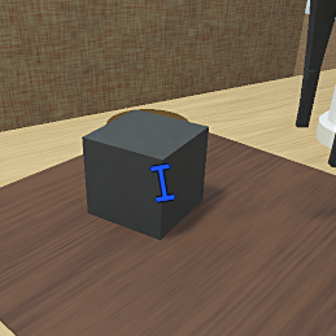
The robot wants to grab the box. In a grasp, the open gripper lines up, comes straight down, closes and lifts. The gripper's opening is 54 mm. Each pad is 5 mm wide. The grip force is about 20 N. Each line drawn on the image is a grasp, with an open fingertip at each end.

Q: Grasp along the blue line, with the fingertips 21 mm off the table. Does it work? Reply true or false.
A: false
